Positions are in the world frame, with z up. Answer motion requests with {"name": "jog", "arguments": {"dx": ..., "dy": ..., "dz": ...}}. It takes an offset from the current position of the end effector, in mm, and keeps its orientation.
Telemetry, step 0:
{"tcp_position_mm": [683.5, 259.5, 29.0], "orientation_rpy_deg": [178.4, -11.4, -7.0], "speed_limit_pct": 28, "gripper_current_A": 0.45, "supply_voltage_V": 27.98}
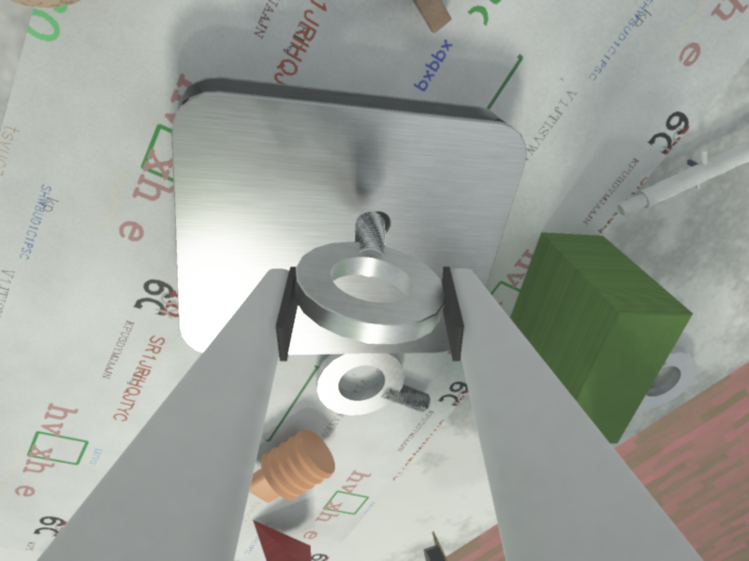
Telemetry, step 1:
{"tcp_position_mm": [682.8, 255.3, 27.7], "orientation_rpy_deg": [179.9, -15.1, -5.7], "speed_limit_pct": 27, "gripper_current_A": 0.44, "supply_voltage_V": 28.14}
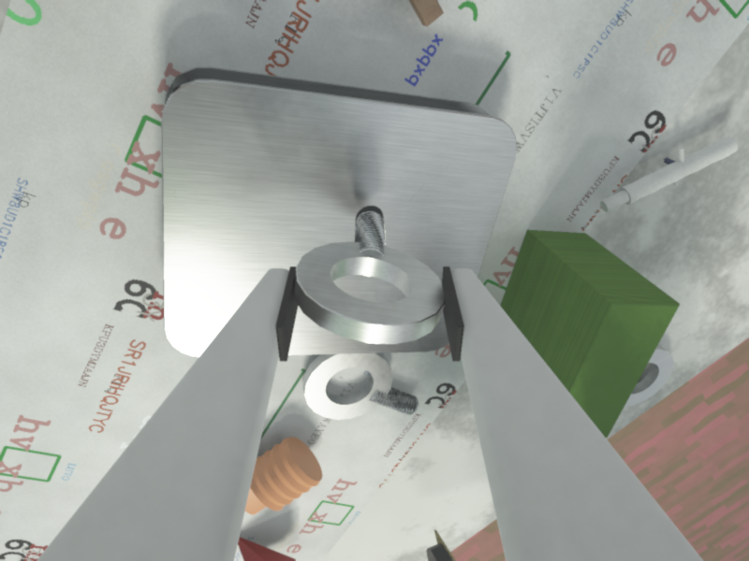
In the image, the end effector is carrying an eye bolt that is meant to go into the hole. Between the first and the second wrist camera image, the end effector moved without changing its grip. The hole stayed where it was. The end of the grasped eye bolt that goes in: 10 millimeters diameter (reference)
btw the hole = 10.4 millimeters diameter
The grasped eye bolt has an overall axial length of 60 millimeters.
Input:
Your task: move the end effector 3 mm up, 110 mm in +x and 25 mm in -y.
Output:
{"name": "jog", "arguments": {"dx": 110.0, "dy": -25.0, "dz": 3.0}}

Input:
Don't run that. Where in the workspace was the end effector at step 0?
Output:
[683.5, 259.5, 29.0]

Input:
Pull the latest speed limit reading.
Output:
27%

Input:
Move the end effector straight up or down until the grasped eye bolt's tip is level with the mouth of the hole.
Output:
{"name": "jog", "arguments": {"dx": 0.0, "dy": 0.0, "dz": -9.2}}
